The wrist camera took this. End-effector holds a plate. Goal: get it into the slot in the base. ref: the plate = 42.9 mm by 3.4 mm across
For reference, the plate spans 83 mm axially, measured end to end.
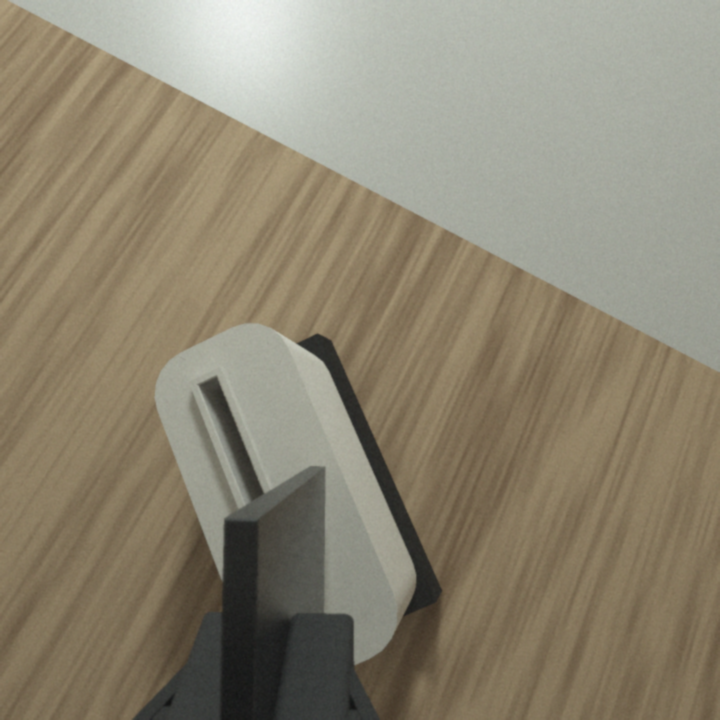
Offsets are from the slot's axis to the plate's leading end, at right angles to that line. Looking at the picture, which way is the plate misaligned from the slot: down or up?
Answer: Down
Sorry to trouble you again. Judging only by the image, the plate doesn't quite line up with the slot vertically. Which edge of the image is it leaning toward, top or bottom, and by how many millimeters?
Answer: Bottom, 24.6 mm
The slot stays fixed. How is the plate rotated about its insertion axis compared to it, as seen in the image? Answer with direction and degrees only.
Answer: clockwise 25 degrees
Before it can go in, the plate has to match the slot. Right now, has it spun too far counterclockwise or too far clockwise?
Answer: clockwise
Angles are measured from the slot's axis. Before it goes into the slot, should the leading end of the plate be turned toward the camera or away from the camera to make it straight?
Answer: toward
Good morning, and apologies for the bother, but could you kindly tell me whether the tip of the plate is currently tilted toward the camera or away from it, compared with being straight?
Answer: Away
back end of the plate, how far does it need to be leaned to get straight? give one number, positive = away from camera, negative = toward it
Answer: +7°
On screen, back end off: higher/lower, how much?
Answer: Lower, 5°
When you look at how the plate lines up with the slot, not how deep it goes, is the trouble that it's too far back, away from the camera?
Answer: No
